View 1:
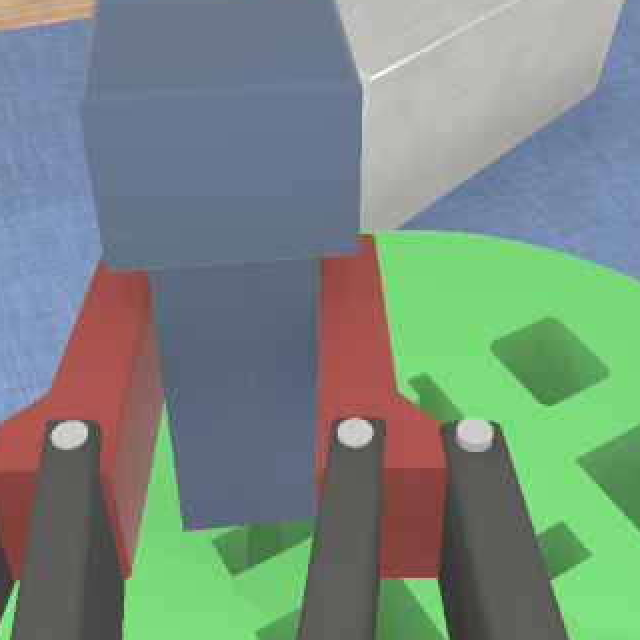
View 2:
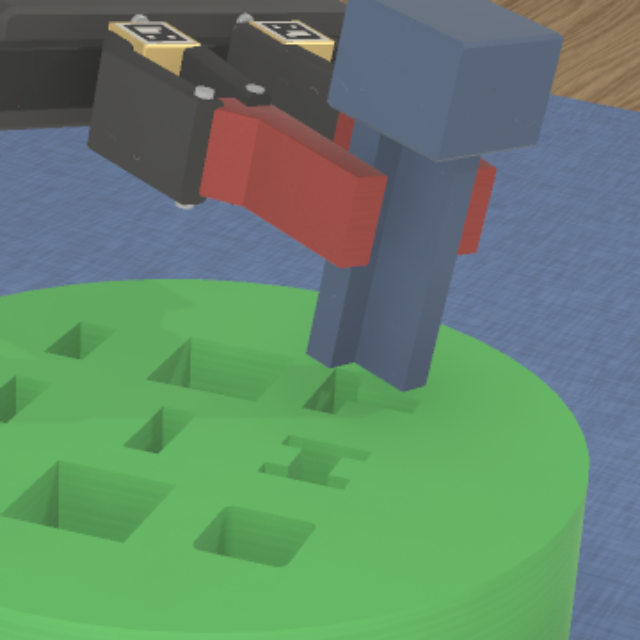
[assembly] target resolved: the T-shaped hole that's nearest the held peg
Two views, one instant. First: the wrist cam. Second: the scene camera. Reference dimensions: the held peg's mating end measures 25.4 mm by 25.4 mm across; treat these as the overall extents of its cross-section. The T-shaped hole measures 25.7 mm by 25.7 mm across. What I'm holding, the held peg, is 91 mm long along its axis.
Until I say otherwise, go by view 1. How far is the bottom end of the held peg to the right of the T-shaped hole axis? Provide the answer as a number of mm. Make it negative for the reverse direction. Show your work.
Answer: Tip at (249, 471), T-shaped hole at (258, 496)
Gap along the axis ≈ 7.9 mm
Pushed straight in, it lands at (247, 495)
Its miss has a component of 11.0 px to the left
Scale that way ≈ 5.06 px/mm
Offset = 11.0 / 5.06 = 2.2 mm
Final answer: -2.2
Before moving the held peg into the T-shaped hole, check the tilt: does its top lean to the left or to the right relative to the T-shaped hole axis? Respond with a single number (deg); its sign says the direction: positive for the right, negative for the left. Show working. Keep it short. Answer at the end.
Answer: Tip at (249, 471)
50 mm back along its center line: (234, 265)
If it were straight, that would be at (262, 287)
The difference has a component of 30.1 px to the left
At about 6.22 px/mm, that's 30.1 / 6.22 = 4.8 mm
Its top leans asin(4.8 / 50) = 6° that way, so its tip points to the right
Final answer: -6
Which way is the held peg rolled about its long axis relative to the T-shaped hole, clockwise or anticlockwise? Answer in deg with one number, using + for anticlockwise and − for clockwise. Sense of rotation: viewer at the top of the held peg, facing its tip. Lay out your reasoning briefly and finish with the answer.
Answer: Across its tip, its midline runs from (183, 477) to (315, 465)
Matched to the T-shaped hole, that would run from (190, 499) to (305, 444)
So it's rolled about 26° clockwise
Final answer: -26
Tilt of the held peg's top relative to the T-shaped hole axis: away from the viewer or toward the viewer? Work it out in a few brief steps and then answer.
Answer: If it were straight, the held peg would be seen about 35° from end-on
It's seen about 41° from end-on
Its top leans 41 - 35 = 6° away from the viewer, so its tip points toward the viewer
Final answer: Away
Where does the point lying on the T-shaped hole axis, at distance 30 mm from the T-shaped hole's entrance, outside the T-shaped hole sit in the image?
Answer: (266, 400)
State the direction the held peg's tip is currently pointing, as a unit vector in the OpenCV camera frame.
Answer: [0.00, 0.80, 0.60]
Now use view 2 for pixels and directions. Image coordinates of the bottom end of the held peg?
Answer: (377, 366)
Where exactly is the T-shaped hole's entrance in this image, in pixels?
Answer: (368, 397)
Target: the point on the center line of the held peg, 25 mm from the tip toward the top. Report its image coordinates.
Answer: (398, 275)
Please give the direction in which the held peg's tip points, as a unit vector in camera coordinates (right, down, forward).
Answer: [-0.22, 0.87, 0.44]
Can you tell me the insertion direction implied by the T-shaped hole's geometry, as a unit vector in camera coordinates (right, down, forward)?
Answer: [-0.08, 0.90, 0.44]
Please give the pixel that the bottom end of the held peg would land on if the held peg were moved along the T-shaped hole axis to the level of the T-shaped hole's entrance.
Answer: (375, 395)
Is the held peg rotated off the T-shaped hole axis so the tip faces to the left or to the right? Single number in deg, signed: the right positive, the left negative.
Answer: -8
